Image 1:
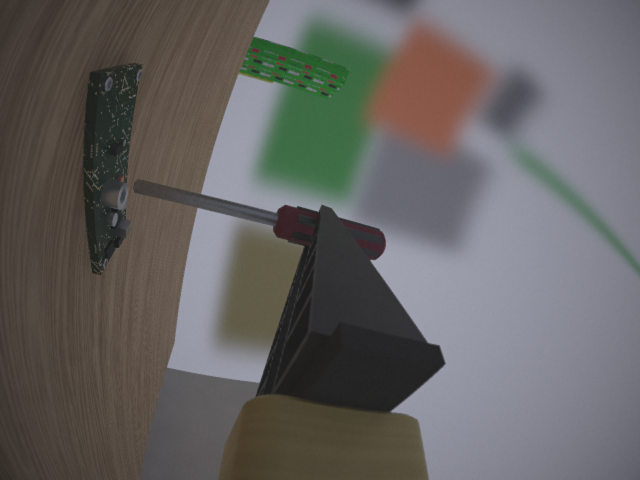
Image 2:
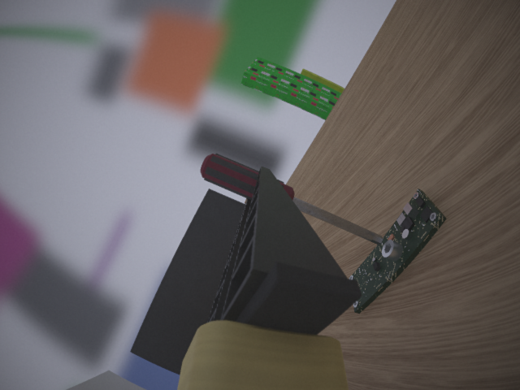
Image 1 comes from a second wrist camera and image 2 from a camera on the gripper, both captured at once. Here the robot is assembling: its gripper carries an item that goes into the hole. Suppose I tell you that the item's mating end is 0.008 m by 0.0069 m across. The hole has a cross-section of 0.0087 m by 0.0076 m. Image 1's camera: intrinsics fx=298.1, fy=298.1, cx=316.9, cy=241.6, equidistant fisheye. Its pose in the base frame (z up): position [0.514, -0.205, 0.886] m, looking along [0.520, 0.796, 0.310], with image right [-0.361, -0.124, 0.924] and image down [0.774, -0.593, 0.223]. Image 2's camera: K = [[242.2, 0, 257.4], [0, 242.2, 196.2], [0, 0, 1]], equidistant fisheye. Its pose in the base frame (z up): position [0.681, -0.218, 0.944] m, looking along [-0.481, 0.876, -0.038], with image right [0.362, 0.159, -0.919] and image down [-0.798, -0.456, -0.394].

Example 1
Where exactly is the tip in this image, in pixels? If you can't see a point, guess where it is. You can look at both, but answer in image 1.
(135, 185)

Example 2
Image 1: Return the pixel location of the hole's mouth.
(123, 196)

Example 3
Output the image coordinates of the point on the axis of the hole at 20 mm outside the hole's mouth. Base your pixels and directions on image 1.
(155, 204)

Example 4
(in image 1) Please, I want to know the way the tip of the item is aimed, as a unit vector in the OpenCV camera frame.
[-0.92, -0.22, -0.31]

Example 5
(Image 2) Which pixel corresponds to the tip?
(380, 240)

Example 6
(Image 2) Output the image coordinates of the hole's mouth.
(387, 248)

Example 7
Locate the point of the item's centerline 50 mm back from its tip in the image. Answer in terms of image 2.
(330, 218)

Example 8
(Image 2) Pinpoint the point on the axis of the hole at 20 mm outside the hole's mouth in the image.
(368, 240)

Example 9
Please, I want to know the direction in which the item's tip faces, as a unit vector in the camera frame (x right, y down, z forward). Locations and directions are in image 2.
[0.92, 0.39, 0.04]

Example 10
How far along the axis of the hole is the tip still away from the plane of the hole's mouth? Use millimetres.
3.0 mm

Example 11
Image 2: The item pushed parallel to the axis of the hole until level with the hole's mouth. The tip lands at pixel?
(383, 241)

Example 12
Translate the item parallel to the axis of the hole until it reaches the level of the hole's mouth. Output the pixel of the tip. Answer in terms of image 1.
(130, 184)

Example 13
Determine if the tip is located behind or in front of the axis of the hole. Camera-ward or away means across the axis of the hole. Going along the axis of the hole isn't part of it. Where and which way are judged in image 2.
Behind

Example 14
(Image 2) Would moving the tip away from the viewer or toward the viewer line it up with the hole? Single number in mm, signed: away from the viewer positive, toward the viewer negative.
-10.5

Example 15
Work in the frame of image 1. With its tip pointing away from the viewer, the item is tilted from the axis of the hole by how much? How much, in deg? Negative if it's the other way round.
0.0
